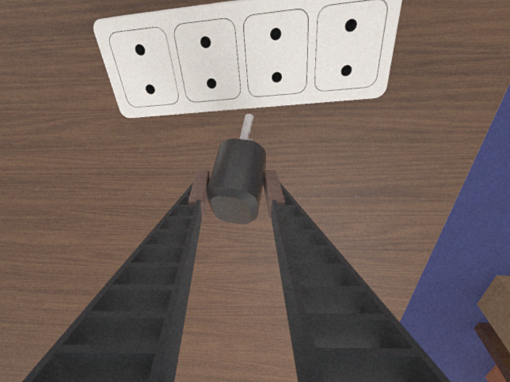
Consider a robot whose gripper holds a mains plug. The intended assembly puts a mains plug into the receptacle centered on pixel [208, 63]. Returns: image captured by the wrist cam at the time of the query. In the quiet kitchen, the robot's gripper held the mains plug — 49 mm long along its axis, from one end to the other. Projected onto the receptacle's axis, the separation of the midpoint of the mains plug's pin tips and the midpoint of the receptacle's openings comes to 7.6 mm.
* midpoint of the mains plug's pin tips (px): (250, 129)
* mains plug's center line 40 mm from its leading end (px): (235, 194)
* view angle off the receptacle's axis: 14 degrees
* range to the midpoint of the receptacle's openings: 16.1 cm
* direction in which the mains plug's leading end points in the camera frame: [0.20, -0.86, 0.47]
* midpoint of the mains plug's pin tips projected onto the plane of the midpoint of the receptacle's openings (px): (250, 124)
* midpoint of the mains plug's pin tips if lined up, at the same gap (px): (206, 66)

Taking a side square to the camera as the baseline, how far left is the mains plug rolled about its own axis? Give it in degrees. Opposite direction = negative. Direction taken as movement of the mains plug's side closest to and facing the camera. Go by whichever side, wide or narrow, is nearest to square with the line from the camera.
11

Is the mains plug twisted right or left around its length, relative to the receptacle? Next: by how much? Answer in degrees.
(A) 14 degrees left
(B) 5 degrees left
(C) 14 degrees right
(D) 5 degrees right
D

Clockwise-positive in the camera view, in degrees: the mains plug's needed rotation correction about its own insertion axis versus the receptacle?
-5°

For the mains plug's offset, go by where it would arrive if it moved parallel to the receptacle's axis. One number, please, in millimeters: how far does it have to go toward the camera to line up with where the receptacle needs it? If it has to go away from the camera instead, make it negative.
+21.4 mm

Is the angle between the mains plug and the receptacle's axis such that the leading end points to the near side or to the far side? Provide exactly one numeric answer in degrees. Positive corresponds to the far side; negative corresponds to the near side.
-27

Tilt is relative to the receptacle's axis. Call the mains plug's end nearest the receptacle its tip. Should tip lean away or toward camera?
away
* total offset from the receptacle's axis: 37.5 mm
